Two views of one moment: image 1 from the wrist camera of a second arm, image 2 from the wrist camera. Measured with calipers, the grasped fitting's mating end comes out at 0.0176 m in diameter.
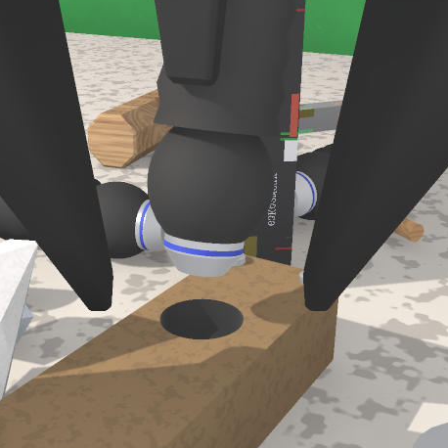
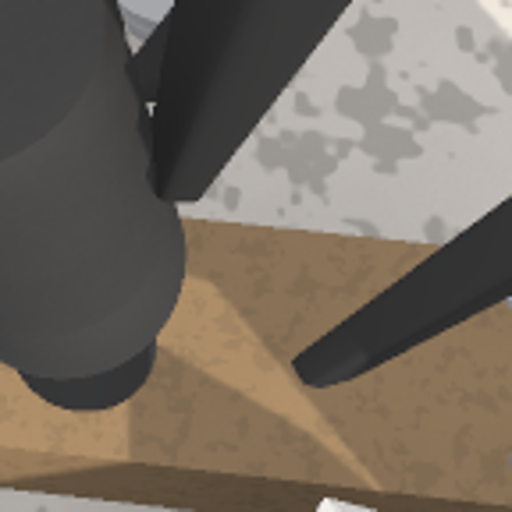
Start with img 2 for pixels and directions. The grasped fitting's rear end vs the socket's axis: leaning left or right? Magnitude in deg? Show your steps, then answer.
Tip at (89, 310)
30 mm back along its center line: (42, 216)
If it were straight, that would be at (109, 217)
The difference has a component of 66.2 px left
At about 9.68 px/mm, that's 66.2 / 9.68 = 6.8 mm
Its rear end leans asin(6.8 / 30) = 13° that way, so its tip points right
Answer: Left, 13°
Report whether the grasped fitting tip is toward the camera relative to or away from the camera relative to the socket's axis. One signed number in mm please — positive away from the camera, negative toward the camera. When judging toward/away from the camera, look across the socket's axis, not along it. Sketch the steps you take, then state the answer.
Img 2: tip at (89, 310), socket at (83, 339)
Img 1: tip at (200, 270), socket at (201, 318)
Let g be the gap along the axis, d the offset away from img 2's camera, and s the offset to the right in img 2
s ≈ 0.0 mm
In img 2 it looks 3.6 mm out along the axis: 0.31 g + 0.95 d = 3.6
In img 1 it looks 10.6 mm out along the axis: 0.88 g - 0.3 d - 0.37 s = 10.6
Solving: g = 12.0 mm, d = -0.1 mm
Answer: -0.1
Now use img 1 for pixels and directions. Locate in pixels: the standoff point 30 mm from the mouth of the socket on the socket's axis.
(201, 193)
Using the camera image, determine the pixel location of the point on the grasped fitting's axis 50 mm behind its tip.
(227, 36)
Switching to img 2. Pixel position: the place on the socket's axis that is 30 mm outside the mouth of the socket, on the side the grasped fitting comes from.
(101, 257)
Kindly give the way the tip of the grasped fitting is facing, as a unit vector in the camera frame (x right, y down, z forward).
[0.23, 0.45, 0.86]
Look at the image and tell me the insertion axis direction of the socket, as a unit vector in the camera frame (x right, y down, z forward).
[0.00, 0.45, 0.89]
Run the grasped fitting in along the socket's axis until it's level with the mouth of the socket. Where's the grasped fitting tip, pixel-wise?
(83, 340)
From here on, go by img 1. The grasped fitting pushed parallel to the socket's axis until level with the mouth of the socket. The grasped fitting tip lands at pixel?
(201, 318)
